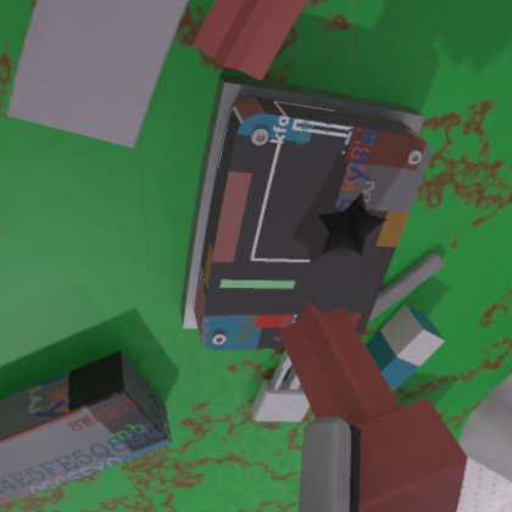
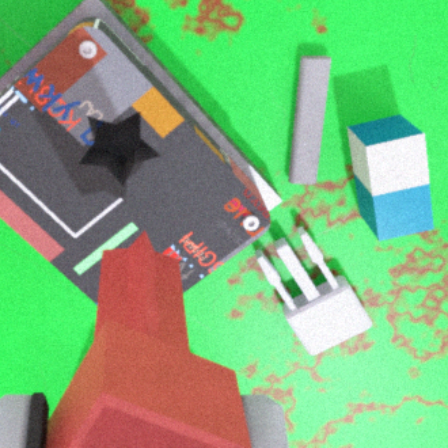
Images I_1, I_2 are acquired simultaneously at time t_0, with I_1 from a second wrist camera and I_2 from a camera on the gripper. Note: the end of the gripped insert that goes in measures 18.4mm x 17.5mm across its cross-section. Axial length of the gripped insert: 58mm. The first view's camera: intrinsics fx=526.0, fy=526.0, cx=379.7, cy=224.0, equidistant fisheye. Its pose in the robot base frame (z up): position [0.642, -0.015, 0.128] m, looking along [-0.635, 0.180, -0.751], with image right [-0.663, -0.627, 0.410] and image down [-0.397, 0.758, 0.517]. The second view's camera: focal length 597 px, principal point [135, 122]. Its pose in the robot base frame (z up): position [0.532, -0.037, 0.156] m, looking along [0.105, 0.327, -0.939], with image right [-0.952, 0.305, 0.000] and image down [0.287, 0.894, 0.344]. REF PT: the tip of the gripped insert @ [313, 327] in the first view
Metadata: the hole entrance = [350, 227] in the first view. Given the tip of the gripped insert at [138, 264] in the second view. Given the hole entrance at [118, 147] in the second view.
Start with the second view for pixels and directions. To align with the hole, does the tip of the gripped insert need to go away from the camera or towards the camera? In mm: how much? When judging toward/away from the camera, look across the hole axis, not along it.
towards, 23.3 mm

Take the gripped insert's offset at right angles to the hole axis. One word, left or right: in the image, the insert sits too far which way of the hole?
right

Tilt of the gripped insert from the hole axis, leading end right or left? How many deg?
0.0°

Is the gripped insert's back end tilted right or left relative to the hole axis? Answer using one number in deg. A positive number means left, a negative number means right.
0.0

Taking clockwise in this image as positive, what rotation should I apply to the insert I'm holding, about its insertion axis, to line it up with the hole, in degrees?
+21.8°

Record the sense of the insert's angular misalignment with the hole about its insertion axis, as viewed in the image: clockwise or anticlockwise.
anticlockwise

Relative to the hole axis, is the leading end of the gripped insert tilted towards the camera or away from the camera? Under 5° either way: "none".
none

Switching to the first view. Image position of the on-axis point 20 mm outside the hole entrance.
[379, 269]

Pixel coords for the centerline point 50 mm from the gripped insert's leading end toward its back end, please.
[394, 484]

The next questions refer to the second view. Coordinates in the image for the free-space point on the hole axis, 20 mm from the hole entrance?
[115, 181]

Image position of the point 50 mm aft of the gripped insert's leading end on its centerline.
[140, 440]

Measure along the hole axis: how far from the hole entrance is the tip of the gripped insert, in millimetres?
17.2 mm

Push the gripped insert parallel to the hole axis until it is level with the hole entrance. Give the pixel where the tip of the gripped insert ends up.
[138, 228]

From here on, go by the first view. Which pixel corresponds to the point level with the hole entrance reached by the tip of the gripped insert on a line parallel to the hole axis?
[293, 288]

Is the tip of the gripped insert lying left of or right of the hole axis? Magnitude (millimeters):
left, 22.3 mm

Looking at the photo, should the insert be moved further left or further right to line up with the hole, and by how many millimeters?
Further right, 22.3 mm
